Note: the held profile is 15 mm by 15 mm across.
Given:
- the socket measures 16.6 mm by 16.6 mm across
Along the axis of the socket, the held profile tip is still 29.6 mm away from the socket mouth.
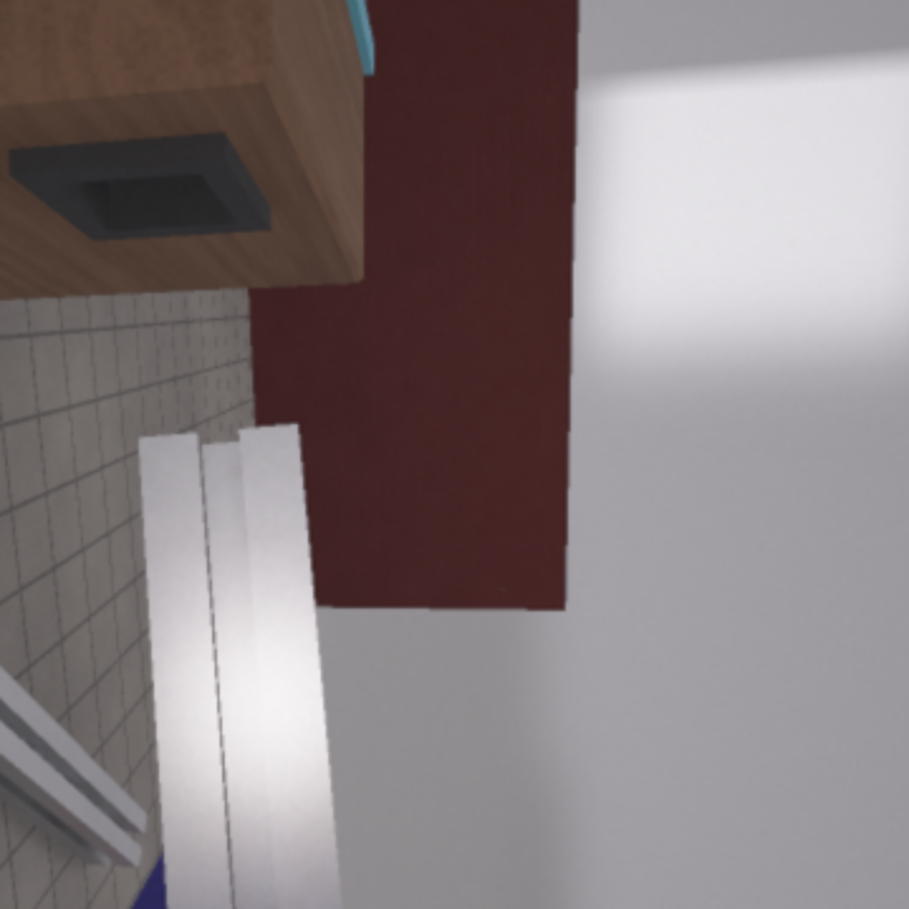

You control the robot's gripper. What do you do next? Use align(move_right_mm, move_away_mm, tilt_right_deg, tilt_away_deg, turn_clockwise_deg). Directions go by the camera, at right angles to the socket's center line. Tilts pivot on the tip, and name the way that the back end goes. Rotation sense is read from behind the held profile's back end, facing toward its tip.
align(-7.8, 14.4, -4, 11, -11)

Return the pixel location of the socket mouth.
(150, 205)

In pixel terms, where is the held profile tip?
(223, 451)

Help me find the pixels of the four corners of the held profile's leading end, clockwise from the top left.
(138, 437), (297, 424), (297, 464), (160, 475)

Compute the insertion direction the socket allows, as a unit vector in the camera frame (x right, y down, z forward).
[0.00, -1.00, 0.00]

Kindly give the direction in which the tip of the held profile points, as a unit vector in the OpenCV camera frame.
[-0.09, -0.98, 0.17]

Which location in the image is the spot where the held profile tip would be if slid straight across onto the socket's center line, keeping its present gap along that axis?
(150, 462)

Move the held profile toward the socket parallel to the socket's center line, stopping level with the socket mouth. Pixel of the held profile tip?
(223, 159)

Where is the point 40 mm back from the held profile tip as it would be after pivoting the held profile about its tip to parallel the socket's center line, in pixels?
(223, 846)
